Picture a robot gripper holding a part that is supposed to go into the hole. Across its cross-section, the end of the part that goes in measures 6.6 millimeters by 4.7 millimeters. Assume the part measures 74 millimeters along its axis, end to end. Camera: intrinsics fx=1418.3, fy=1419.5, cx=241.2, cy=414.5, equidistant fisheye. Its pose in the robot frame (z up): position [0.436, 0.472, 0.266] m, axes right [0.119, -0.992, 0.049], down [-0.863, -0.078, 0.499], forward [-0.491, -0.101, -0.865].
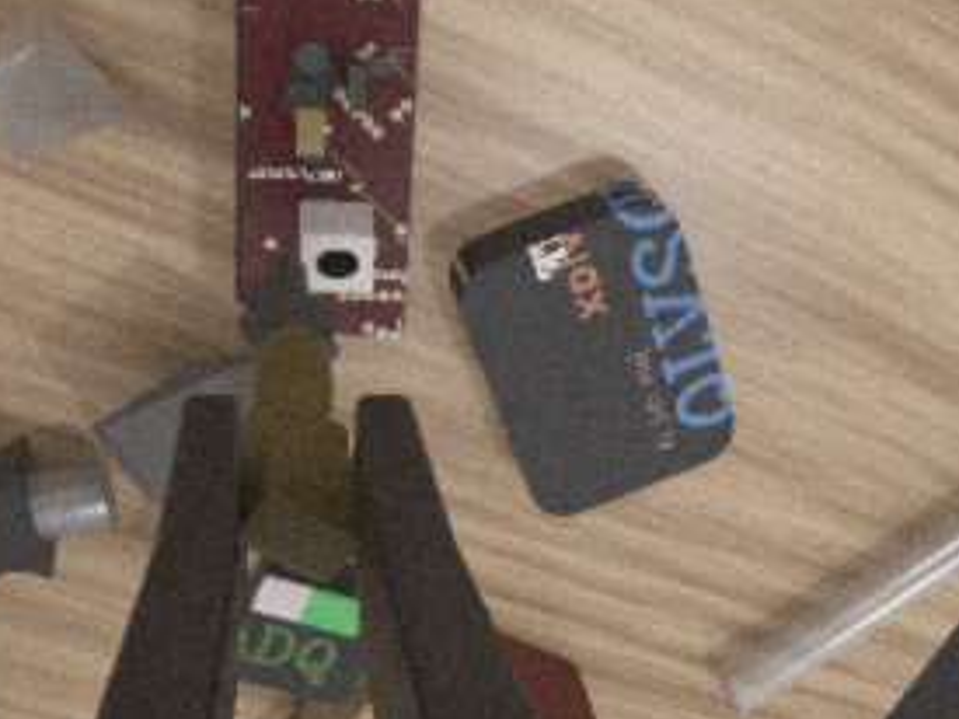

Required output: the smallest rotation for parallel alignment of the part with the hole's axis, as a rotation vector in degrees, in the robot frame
[-2, 3, 0]
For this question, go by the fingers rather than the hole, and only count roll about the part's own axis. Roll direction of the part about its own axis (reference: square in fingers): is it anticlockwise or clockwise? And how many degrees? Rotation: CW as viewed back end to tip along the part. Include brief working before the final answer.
Across its tip, its midline runs from [272, 257] to [305, 275]
Square in the fingers, that would run from [269, 266] to [308, 266]
So it's rolled about 30° clockwise
Answer: clockwise, 30 degrees
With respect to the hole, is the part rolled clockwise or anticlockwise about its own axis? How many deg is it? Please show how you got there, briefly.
Across its tip, its midline runs from [272, 257] to [305, 275]
Matched to the hole, that would run from [269, 266] to [308, 266]
So it's rolled about 30° clockwise
Answer: clockwise, 30 degrees
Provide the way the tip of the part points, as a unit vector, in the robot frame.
[0.06, -0.05, -1.00]
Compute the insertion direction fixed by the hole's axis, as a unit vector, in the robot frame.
[0.01, -0.09, -1.00]
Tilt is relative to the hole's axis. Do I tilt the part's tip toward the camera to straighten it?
No.
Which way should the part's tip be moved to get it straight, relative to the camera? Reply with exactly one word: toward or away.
away
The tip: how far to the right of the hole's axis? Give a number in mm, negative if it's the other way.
-8.1
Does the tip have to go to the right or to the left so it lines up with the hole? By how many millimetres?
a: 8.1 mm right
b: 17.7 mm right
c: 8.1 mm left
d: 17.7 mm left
a
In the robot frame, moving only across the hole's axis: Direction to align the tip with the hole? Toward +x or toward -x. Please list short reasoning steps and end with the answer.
Move to the right ≈ 8.1 mm, along [0.15, -0.98, 0.09]
Move away from the viewer ≈ -0.1 mm, along [-0.99, -0.15, 0.00]
x: 8.1 × 0.15 + -0.1 × -0.99 = 1.3 mm
Answer: +x
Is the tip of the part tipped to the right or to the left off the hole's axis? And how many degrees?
left, 1 degree
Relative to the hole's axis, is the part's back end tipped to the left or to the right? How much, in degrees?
right, 1 degree
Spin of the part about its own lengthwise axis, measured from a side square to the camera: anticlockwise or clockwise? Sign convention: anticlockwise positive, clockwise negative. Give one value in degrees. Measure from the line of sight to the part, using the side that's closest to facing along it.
-33
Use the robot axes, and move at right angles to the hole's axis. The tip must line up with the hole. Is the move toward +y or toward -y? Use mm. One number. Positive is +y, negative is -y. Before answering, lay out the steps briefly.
Move to the right ≈ 8.1 mm, along [0.15, -0.98, 0.09]
Move away from the viewer ≈ -0.1 mm, along [-0.99, -0.15, 0.00]
y: 8.1 × -0.98 + -0.1 × -0.15 = -7.9 mm
Answer: -7.9
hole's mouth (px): [337, 264]
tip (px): [288, 266]
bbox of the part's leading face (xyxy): [270, 252, 307, 280]
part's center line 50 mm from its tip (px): [294, 434]
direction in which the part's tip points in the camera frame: [0.01, -0.55, 0.84]
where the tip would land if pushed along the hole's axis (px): [288, 265]
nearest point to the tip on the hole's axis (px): [337, 265]
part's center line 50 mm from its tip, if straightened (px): [285, 416]
